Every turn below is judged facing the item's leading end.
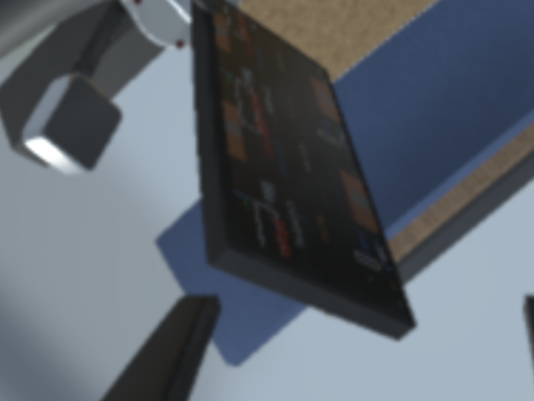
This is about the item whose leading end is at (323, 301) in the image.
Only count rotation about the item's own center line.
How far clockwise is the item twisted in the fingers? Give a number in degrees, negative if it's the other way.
-14.9
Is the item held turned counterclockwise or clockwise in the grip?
Counterclockwise
